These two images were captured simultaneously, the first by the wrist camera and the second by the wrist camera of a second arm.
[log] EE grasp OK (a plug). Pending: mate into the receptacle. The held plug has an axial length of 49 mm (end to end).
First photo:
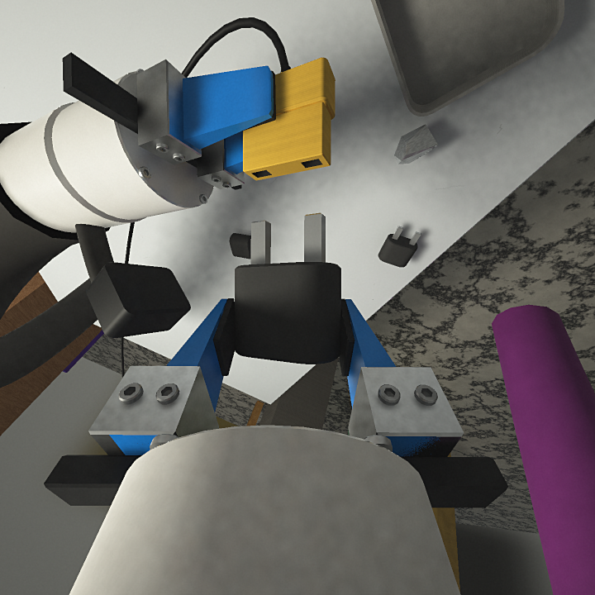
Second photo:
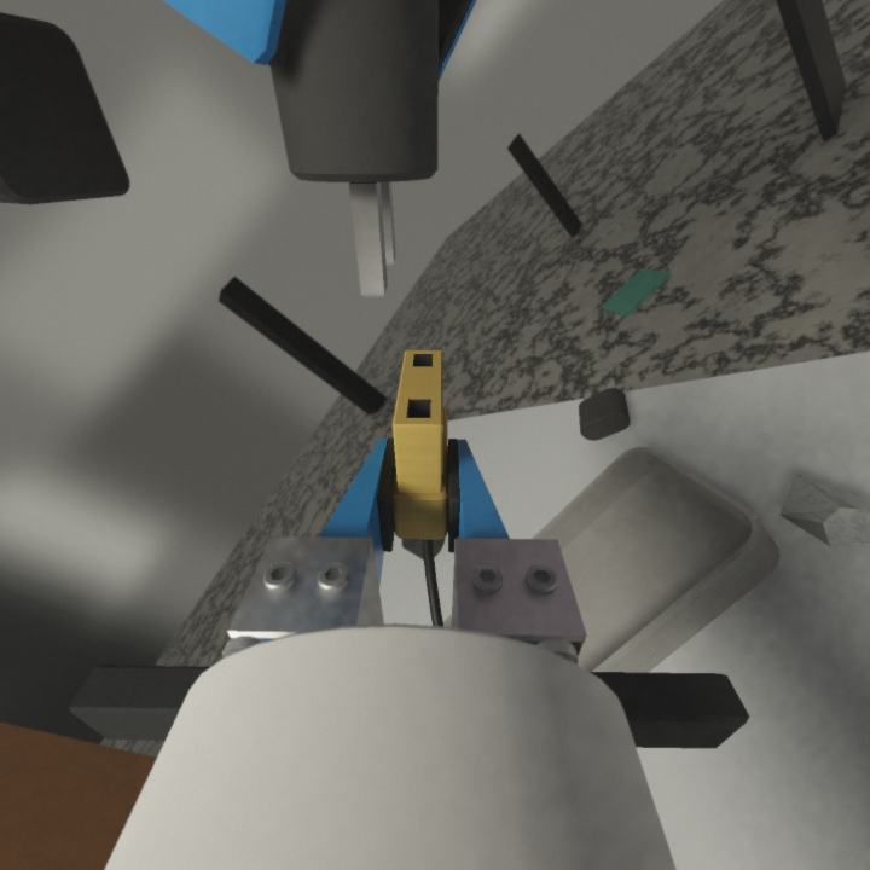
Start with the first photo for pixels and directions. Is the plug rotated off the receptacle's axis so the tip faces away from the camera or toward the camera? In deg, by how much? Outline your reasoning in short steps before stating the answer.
If it were straight, the plug would be seen about 74° from end-on
It's seen about 74° from end-on
Its back end leans 74 - 74 = 0°
So: 0°

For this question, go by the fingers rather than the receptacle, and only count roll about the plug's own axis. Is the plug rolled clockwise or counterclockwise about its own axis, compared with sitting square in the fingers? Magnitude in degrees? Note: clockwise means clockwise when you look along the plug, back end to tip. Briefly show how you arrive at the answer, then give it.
Across its tip, its midline runs from [254, 222] to [323, 213]
Square in the fingers, that would run from [247, 218] to [325, 218]
So it's rolled about 25° counterclockwise
So: 25° counterclockwise

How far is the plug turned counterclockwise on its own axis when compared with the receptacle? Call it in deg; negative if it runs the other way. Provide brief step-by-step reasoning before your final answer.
Across its tip, its midline runs from [254, 222] to [323, 213]
Matched to the receptacle, that would run from [253, 222] to [324, 214]
So it's rolled about 1° counterclockwise
So: 1

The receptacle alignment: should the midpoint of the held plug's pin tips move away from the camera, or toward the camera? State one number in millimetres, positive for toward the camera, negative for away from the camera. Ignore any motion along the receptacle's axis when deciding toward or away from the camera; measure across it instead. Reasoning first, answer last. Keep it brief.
The first photo: tip at [286, 218], receptacle at [285, 169]
The second photo: tip at [381, 275], receptacle at [421, 381]
Let g be the gap along the axis, d the offset away from the first photo's camera, and s the offset to the right in the first photo
s ≈ 0.4 mm
In the first photo it looks 16.1 mm out along the axis: 0.91 g + 0.42 d = 16.1
In the second photo it looks -7.6 mm across the axis (right is positive): 0.87 d + 0.49 s = -7.6
Solving: g = 21.8 mm, d = -9.0 mm
So: -9.0

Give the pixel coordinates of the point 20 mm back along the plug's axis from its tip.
[286, 274]

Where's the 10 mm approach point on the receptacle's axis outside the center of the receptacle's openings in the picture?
[285, 194]

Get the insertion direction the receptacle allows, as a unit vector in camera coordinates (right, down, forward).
[0.00, -1.00, -0.01]

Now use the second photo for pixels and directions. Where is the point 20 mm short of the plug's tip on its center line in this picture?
[371, 154]

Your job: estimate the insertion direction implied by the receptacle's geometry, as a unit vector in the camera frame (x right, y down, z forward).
[0.00, 0.80, 0.60]

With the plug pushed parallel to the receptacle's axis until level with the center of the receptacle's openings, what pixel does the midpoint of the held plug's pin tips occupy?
[389, 372]

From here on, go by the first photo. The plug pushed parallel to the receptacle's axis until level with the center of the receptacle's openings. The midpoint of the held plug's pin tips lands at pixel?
[286, 157]
